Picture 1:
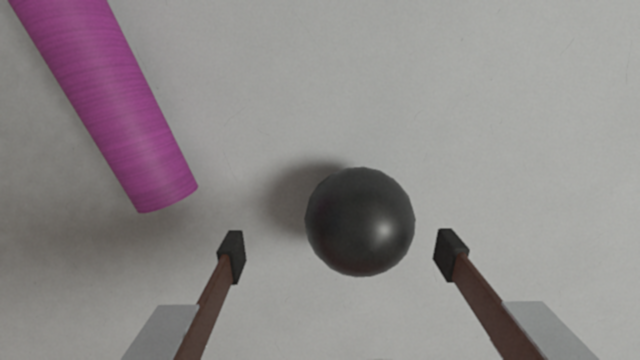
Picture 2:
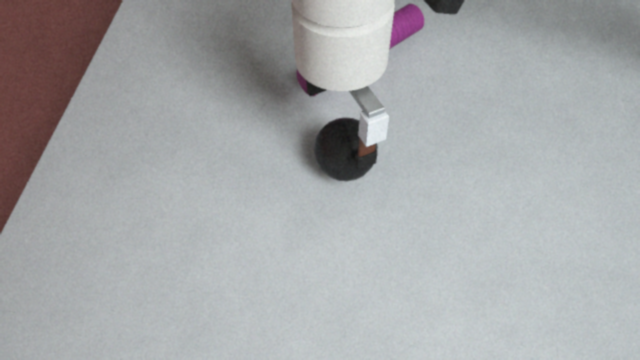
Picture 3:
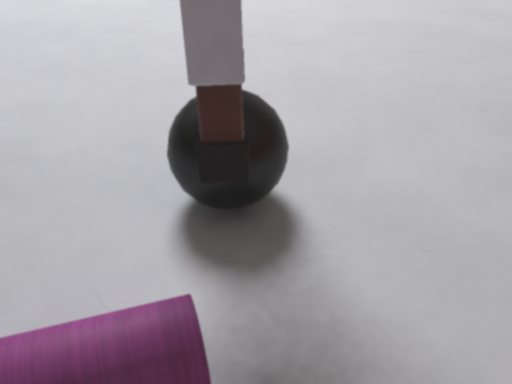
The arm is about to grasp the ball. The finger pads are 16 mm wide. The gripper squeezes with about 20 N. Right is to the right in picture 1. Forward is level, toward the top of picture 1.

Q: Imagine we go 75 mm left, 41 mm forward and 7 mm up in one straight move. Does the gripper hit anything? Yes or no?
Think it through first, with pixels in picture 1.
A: Path of the gripper's tip: (339, 244) to (160, 172)
Height above the table: 53 mm to 60 mm
After 18 mm, a finger hits the ball at (404, 246).
Answer: Yes
